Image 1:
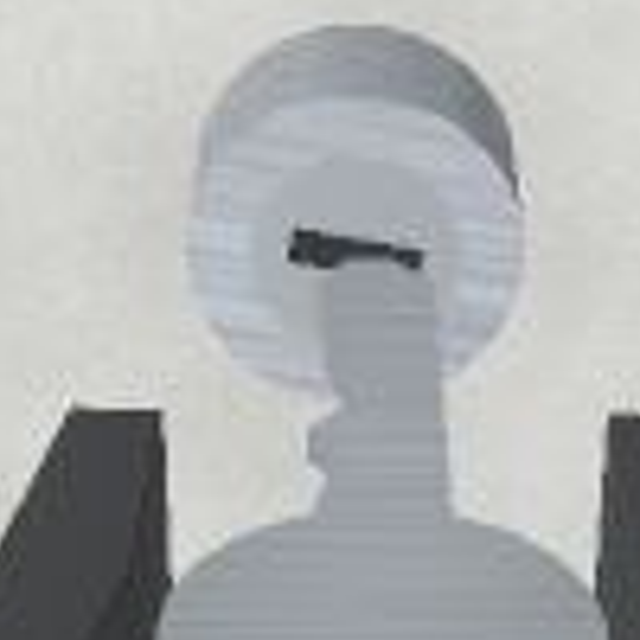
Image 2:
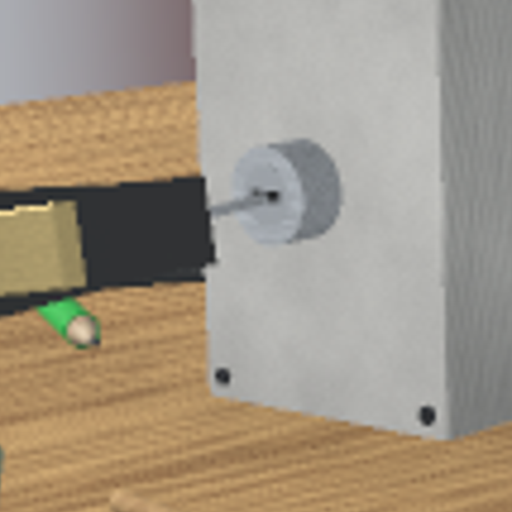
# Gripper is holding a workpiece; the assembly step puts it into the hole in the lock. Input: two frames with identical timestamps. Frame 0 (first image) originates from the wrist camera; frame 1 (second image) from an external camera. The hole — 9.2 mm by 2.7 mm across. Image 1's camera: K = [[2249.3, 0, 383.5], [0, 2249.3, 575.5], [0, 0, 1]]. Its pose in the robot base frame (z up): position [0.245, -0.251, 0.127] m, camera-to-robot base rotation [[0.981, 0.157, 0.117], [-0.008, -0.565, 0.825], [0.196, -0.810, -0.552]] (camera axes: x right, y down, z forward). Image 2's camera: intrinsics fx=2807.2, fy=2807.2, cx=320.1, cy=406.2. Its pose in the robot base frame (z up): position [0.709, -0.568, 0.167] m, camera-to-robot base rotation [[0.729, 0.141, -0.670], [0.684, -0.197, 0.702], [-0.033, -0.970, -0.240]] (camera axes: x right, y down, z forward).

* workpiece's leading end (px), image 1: (368, 271)
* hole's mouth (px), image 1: (355, 256)
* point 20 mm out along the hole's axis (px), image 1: (355, 401)
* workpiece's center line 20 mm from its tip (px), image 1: (374, 432)
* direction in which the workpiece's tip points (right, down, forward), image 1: [-0.02, -0.60, 0.80]
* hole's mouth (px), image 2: (266, 196)
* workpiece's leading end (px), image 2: (263, 198)
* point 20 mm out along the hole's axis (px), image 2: (205, 209)
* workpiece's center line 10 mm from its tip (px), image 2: (233, 206)
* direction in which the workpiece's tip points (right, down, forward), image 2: [0.67, -0.24, 0.71]
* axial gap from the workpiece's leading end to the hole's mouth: 2.0 mm
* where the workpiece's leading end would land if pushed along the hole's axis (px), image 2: (269, 196)
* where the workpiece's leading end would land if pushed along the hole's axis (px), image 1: (368, 258)
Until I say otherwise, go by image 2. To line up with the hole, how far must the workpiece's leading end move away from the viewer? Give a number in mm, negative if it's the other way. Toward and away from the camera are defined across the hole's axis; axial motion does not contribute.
0.9
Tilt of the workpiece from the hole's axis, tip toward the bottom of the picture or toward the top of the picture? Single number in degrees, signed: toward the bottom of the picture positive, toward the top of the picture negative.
-2
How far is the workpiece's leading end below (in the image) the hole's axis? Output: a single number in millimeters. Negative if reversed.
0.2
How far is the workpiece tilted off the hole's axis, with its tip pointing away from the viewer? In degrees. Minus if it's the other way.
1
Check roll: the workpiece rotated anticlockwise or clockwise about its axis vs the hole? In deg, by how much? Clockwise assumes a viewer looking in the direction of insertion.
11 degrees anticlockwise
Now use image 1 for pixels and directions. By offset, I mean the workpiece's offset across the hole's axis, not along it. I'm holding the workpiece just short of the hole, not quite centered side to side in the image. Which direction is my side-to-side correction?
Leftward.
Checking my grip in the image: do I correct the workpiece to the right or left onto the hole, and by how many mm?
Left, 0.9 mm
